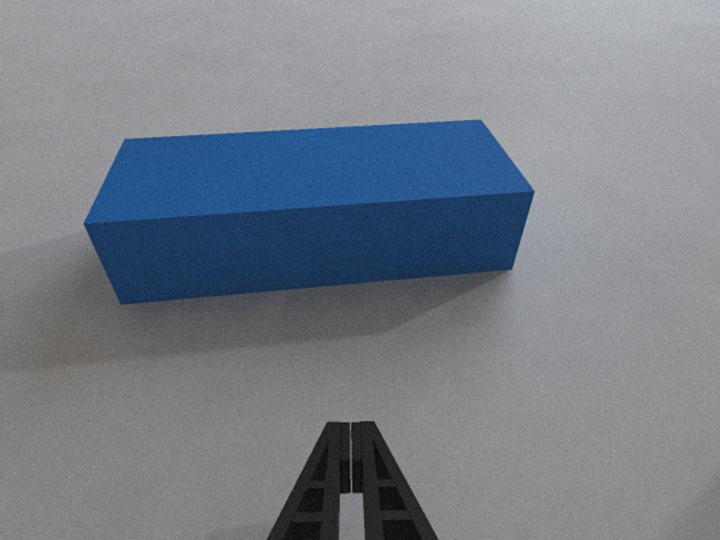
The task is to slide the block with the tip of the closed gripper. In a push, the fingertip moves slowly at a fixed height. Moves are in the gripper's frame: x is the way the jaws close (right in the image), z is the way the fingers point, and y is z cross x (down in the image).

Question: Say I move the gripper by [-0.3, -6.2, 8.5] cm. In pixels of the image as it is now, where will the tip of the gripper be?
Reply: [340, 186]

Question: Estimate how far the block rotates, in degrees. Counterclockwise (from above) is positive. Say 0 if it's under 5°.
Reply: 17

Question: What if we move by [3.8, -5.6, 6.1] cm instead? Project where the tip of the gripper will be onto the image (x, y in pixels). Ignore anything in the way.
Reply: [459, 196]

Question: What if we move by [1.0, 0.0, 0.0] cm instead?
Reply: [394, 436]
